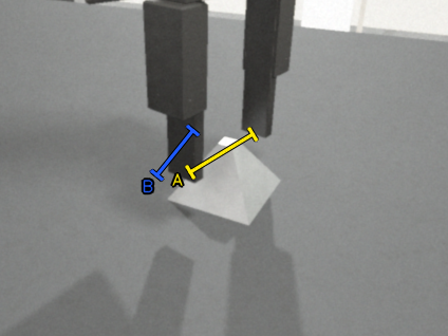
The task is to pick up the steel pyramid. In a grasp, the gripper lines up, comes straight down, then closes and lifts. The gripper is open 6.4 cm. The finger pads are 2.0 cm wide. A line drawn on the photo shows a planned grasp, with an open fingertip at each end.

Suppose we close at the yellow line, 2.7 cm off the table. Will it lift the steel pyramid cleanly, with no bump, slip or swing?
No
